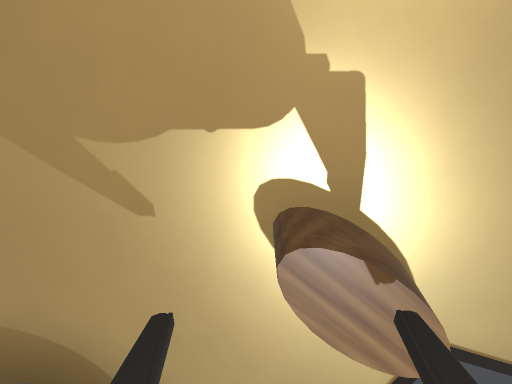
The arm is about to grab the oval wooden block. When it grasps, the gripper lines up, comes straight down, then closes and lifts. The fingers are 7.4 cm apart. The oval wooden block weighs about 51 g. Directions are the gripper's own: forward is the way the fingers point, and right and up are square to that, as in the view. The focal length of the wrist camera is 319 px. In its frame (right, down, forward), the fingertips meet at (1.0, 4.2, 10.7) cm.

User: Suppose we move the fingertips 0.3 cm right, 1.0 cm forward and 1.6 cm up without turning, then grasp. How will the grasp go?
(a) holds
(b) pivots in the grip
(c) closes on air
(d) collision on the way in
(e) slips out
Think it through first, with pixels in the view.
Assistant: Open fingertips: (182, 260) and (401, 258)
Their height above the table: 3.0 cm
Way in: clear.
Between the pads: nothing. They close 0.2 cm short of it.
Answer: c
